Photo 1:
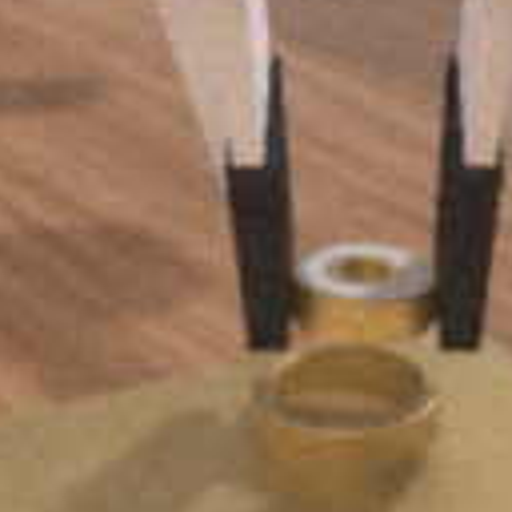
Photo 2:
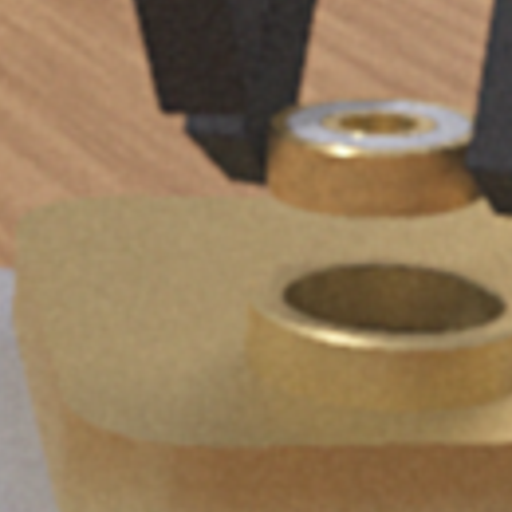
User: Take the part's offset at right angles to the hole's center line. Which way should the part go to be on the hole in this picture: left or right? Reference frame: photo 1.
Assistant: left

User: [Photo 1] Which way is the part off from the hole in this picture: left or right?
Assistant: right

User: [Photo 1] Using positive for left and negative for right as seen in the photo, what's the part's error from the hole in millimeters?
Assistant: -2 mm

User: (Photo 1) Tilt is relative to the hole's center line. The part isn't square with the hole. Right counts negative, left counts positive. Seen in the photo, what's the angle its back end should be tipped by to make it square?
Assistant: 3°

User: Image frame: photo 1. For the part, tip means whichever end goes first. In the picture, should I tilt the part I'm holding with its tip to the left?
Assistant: No

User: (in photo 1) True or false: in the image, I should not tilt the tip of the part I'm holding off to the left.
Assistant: True
